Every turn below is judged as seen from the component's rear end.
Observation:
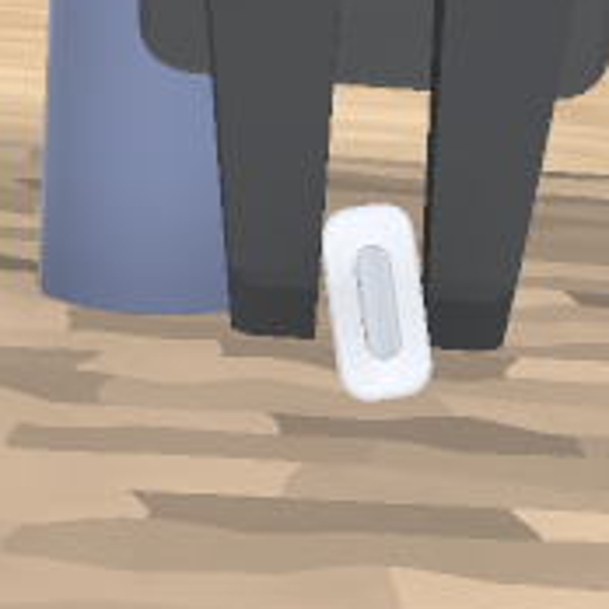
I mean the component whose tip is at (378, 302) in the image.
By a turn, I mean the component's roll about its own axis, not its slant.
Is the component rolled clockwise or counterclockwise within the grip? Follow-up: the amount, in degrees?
clockwise, 12°
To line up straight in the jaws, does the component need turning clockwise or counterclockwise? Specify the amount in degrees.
counterclockwise, 12°
